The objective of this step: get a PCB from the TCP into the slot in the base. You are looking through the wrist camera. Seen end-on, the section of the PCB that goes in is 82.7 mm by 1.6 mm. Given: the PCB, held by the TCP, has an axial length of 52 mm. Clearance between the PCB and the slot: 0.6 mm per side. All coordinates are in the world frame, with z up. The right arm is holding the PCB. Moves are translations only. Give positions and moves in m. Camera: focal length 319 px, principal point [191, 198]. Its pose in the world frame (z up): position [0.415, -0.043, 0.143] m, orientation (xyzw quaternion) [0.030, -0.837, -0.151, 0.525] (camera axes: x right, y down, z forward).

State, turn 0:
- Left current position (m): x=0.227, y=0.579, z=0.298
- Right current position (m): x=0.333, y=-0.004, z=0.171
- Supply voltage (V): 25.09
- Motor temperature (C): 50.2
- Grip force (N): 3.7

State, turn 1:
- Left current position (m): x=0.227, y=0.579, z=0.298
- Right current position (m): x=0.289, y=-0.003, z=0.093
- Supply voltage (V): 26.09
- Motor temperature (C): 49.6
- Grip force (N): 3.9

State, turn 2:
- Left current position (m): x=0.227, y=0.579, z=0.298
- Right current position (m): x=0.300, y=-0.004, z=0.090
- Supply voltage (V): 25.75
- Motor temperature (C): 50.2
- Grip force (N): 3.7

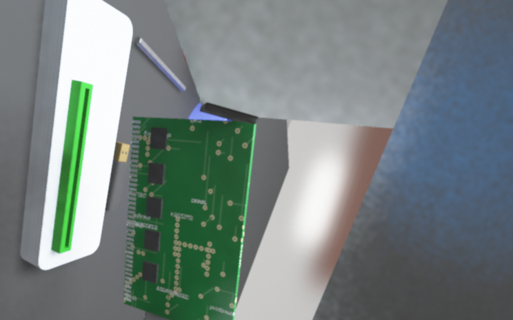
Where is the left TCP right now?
x=0.227, y=0.579, z=0.298
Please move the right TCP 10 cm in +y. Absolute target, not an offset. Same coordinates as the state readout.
x=0.300, y=0.096, z=0.090
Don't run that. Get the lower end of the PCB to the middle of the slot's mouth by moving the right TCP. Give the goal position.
x=0.291, y=-0.011, z=0.047
